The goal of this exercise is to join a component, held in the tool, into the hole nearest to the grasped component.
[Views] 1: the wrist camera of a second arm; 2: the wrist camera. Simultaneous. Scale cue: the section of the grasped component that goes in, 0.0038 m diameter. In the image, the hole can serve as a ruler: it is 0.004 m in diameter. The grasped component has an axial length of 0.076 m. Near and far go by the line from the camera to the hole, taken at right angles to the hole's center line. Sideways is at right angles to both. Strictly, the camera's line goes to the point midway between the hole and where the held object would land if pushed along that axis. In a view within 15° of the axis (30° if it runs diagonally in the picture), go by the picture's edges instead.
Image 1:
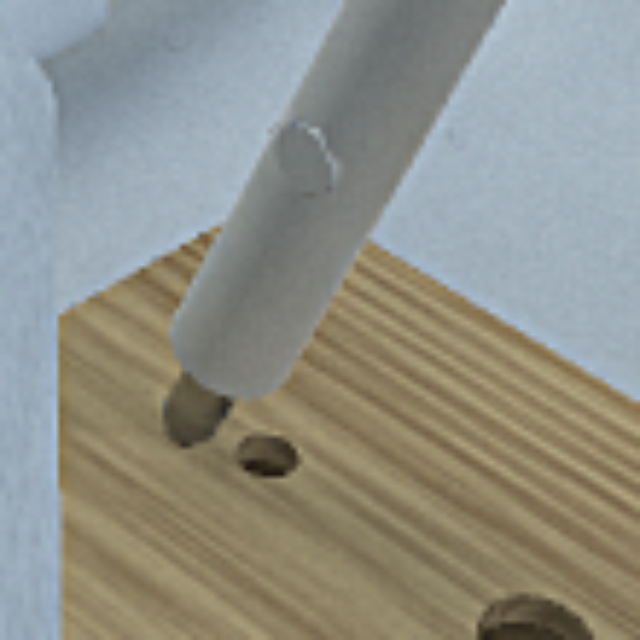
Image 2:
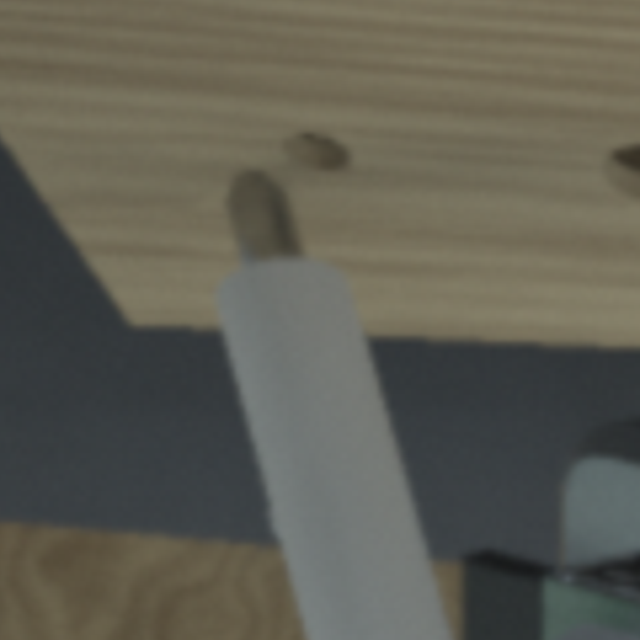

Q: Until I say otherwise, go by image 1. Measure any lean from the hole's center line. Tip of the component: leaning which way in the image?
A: Left

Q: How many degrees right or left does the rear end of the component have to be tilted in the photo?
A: 14° left.

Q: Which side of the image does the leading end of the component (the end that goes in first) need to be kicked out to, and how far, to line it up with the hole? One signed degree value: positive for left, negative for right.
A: -14°

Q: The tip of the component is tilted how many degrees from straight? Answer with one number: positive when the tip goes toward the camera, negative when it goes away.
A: -10°

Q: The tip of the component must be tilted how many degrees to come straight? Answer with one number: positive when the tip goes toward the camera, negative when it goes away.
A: +10°

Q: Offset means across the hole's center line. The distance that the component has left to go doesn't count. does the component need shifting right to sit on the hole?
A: yes

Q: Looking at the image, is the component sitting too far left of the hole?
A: Yes

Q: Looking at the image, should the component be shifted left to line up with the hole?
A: No
